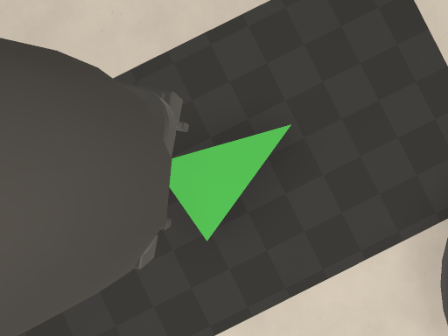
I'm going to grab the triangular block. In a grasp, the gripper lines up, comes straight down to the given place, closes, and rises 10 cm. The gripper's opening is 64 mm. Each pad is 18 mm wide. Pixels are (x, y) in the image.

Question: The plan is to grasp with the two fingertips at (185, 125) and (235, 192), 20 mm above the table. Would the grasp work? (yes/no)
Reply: no
